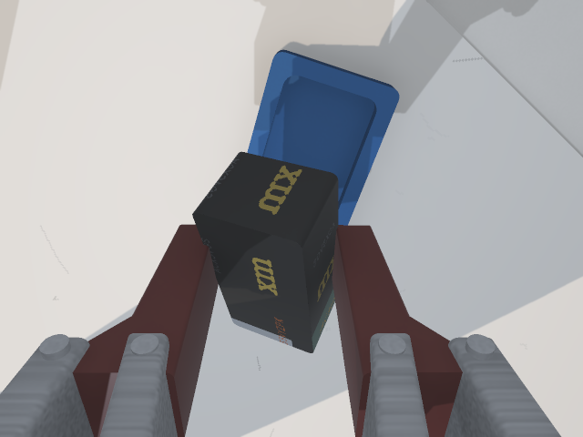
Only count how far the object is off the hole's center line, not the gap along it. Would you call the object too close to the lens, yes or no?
No
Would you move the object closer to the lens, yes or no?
Yes
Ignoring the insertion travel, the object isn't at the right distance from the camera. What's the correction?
Bring it closer to the camera.
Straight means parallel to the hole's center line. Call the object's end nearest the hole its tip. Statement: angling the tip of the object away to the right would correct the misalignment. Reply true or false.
false
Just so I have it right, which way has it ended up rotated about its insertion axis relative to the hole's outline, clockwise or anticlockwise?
Anticlockwise
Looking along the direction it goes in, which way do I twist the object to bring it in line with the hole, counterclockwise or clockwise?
Twist it 17° clockwise.
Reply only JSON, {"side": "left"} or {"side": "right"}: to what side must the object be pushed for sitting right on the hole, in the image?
{"side": "right"}
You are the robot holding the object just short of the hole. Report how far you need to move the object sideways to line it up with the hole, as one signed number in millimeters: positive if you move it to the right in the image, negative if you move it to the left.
+2.9 mm
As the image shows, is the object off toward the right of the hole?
No
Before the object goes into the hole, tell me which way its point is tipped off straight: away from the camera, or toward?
Toward
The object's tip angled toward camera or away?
toward
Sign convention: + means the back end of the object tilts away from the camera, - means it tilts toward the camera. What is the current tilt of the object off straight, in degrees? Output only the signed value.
+26
